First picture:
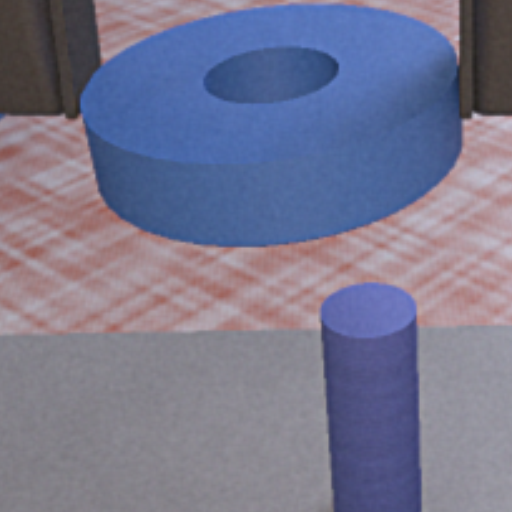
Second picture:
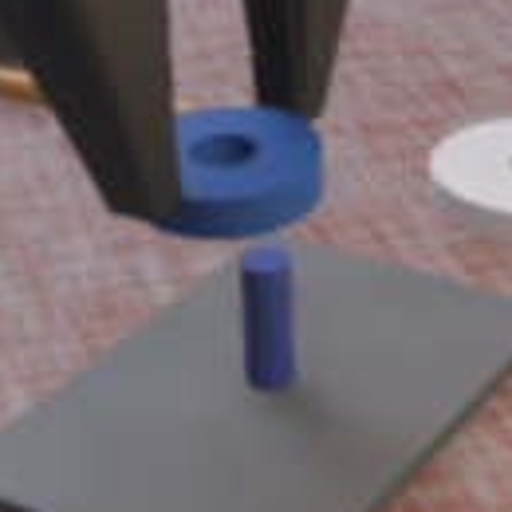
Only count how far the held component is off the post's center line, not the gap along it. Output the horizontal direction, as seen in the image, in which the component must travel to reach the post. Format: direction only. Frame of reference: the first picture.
right
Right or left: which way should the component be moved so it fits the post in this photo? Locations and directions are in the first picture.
right
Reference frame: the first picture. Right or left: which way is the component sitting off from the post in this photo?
left
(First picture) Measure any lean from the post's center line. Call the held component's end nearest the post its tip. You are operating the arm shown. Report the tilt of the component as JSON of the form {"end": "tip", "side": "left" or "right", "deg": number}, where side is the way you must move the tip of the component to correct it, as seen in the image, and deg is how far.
{"end": "tip", "side": "left", "deg": 3}
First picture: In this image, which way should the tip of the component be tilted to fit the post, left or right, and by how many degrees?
Left, 3 degrees
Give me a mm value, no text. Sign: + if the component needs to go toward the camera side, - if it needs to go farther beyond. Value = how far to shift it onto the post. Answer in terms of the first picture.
2.5
